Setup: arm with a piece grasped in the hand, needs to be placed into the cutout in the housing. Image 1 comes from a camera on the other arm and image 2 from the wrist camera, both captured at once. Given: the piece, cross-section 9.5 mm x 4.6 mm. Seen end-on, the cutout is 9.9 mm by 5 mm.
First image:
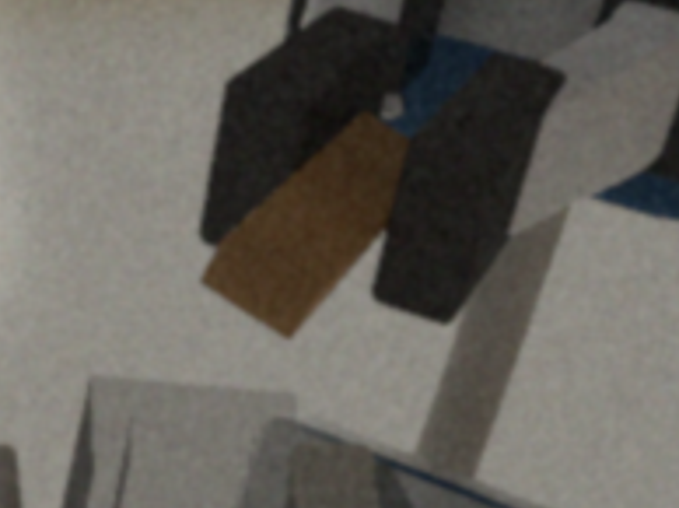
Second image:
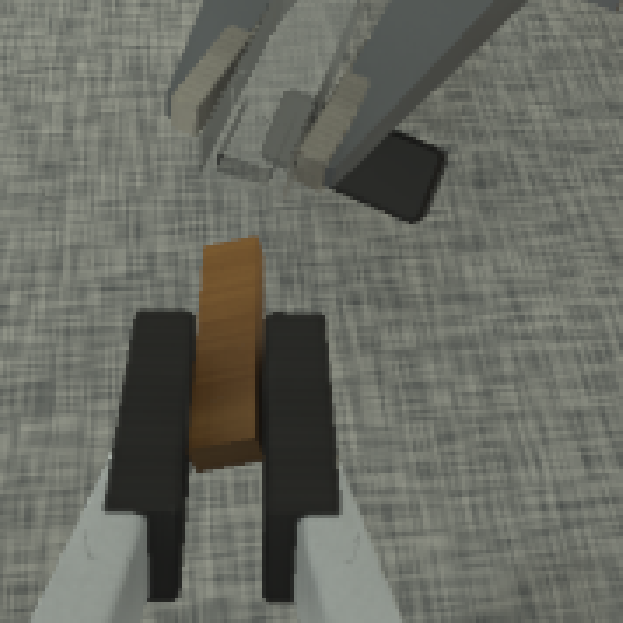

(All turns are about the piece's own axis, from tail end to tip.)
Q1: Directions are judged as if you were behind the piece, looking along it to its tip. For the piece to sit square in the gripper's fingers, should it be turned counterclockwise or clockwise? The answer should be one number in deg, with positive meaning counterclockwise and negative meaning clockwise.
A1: -16
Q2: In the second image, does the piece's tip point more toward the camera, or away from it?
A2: Away
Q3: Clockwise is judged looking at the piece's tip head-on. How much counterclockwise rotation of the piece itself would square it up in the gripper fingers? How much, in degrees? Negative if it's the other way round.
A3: 16
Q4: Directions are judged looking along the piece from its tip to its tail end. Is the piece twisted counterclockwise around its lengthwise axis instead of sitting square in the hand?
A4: No
